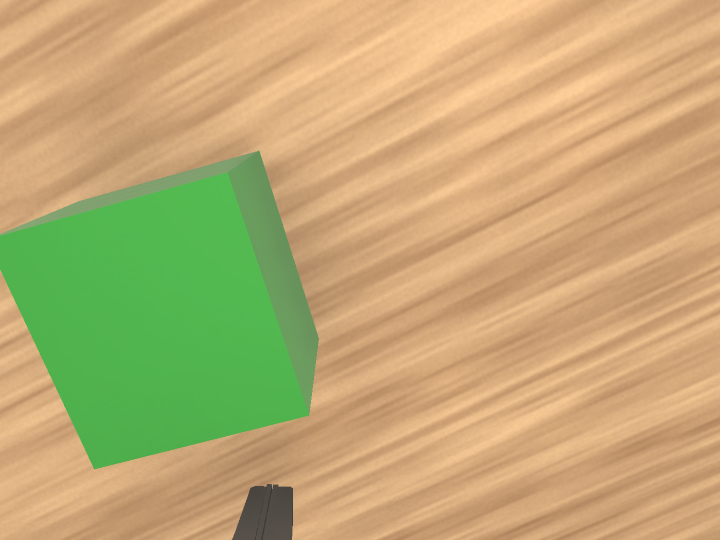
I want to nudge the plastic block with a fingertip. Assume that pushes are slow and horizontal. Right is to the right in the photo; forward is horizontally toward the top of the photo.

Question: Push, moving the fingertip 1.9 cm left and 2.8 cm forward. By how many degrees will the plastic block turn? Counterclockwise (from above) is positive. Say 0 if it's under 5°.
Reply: -17
